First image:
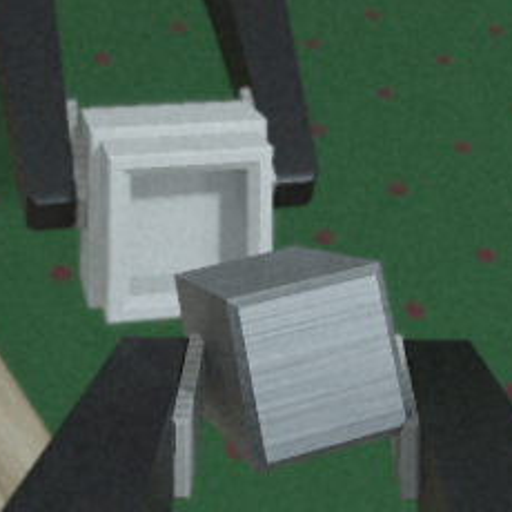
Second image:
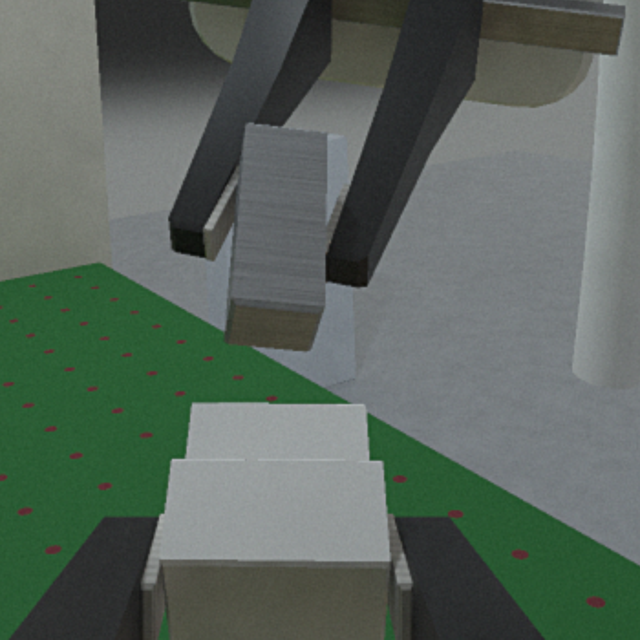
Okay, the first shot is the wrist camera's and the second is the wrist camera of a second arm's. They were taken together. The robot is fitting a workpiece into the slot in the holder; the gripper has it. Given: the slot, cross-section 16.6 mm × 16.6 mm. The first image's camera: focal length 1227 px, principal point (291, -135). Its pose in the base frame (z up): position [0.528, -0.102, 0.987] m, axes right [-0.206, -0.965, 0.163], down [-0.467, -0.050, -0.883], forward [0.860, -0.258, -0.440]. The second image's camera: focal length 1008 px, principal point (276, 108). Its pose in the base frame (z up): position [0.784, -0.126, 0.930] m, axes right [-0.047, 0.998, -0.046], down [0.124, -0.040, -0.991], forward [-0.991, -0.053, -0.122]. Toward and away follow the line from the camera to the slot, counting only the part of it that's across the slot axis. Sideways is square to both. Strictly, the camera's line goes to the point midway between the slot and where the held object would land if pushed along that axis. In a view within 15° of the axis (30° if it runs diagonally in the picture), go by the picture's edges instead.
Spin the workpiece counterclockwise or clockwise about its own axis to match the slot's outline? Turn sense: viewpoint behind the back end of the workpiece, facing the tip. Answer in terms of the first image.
Clockwise
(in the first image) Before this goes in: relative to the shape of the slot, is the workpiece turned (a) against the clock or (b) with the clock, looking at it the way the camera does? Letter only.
a
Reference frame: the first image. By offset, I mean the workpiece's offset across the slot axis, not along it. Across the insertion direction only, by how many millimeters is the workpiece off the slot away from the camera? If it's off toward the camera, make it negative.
+2.9 mm
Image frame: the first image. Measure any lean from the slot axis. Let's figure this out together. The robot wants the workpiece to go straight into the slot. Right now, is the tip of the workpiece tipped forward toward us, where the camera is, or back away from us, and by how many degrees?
Back away from us, 15 degrees.
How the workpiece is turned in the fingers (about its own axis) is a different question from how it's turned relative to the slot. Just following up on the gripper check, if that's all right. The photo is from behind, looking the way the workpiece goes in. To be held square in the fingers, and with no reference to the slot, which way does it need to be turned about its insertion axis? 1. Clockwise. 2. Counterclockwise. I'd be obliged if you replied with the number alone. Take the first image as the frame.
1
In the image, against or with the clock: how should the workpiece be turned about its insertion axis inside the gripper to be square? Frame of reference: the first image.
with the clock
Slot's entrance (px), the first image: (191, 234)
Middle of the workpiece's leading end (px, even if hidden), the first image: (245, 323)
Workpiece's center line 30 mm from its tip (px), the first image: (305, 356)
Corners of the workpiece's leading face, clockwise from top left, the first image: (181, 279), (287, 254), (309, 367), (201, 396)
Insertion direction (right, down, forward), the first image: [-0.26, -0.02, 0.97]
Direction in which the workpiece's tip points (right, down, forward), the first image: [-0.22, 0.25, 0.94]
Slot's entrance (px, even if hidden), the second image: (279, 457)
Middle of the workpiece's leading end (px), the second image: (272, 329)
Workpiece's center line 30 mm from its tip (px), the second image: (280, 179)
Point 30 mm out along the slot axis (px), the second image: (283, 302)
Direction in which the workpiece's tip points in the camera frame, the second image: [-0.05, 0.76, -0.65]
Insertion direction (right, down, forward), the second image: [-0.02, 0.55, -0.83]
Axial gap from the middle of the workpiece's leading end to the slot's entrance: 26.2 mm
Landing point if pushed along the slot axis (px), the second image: (267, 467)
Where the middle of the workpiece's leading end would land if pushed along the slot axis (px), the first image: (203, 250)
